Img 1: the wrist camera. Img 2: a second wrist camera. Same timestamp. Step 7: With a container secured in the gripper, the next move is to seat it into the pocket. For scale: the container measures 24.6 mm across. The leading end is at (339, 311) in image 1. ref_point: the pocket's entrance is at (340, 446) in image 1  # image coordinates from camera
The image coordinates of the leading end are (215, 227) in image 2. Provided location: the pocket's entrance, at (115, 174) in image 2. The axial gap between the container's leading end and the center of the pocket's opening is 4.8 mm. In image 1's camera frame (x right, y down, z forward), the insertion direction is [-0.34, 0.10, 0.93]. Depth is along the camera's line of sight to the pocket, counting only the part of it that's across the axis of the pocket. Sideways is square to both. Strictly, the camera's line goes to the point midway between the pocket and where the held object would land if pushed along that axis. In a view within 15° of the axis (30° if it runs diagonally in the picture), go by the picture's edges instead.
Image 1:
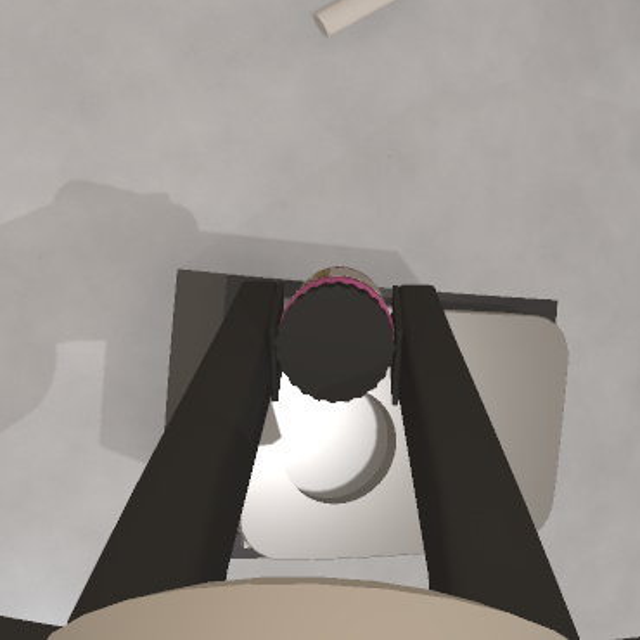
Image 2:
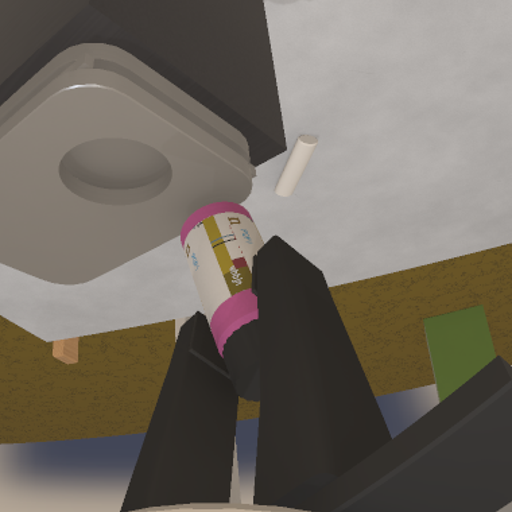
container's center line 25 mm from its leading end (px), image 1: (338, 322)
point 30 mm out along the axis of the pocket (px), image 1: (381, 472)
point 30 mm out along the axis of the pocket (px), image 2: (111, 262)
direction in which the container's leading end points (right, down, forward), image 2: [-0.31, -0.60, 0.73]
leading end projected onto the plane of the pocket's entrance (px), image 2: (214, 214)
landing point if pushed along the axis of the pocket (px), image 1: (333, 309)
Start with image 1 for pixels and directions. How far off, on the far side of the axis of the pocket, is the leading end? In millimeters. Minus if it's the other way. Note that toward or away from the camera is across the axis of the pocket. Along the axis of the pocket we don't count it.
-18.3
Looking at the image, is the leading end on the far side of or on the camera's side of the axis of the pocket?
camera's side
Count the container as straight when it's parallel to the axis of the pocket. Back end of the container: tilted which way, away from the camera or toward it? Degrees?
Toward the camera, 18°
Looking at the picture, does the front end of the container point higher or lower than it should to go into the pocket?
higher
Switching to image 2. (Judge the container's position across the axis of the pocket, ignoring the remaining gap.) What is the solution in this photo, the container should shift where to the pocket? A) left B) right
A
